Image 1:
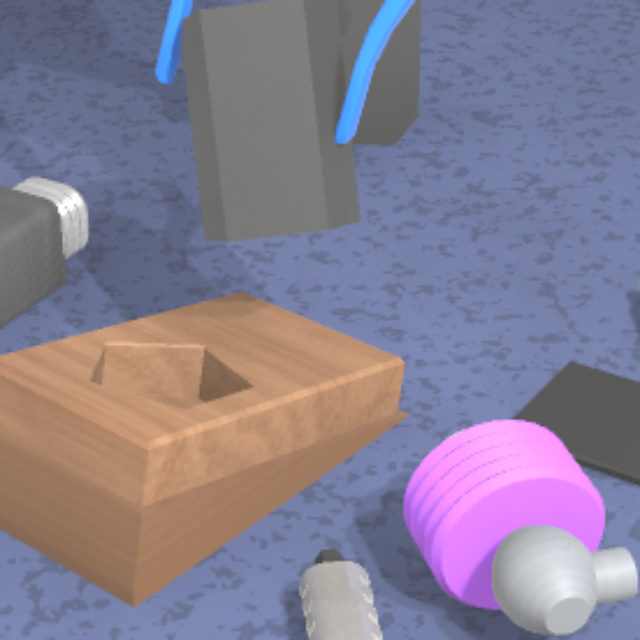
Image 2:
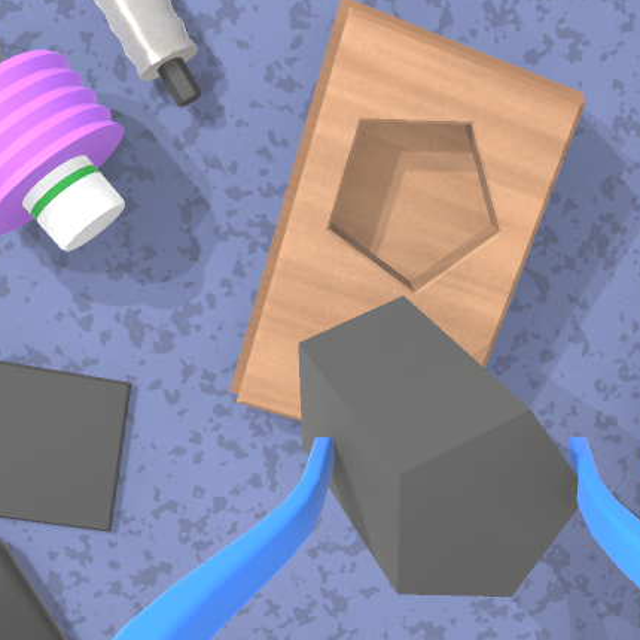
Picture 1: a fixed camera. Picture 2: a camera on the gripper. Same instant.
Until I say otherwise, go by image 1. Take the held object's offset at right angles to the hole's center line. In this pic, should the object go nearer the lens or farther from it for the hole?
Nearer
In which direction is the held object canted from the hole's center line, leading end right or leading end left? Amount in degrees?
Right, 14 degrees
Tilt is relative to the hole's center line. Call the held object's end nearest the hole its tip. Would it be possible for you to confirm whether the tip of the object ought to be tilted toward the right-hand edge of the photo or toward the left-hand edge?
It ought to be tilted toward the left-hand edge.
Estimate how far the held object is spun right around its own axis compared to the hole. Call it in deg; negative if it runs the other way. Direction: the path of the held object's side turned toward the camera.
20
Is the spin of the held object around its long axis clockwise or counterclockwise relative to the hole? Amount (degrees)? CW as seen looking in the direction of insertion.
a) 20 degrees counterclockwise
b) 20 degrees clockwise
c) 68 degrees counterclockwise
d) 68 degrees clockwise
a
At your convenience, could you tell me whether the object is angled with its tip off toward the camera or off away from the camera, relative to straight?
Toward
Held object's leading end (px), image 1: [281, 232]
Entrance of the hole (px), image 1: [167, 371]
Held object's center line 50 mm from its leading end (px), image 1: [255, 11]
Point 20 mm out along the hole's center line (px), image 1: [177, 287]
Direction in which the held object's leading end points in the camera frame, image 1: [0.12, 0.98, 0.15]
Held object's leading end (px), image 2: [374, 384]
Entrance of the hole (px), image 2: [416, 201]
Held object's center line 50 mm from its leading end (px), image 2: [486, 514]
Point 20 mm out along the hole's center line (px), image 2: [424, 213]
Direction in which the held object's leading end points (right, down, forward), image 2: [-0.42, -0.49, 0.76]
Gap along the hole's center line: 26.9 mm
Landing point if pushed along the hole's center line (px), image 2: [370, 349]
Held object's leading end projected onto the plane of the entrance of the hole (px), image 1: [266, 340]
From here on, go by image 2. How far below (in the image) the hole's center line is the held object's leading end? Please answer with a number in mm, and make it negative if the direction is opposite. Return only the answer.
32.5
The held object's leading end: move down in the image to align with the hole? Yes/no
No
